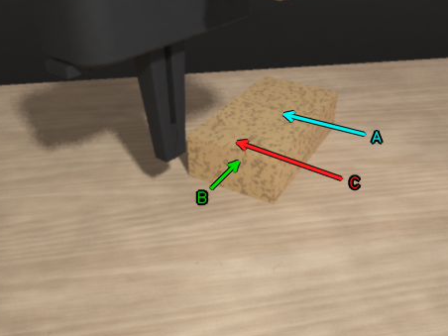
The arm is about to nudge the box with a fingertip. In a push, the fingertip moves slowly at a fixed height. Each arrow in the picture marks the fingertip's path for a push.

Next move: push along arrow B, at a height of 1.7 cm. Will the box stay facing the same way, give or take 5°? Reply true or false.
true
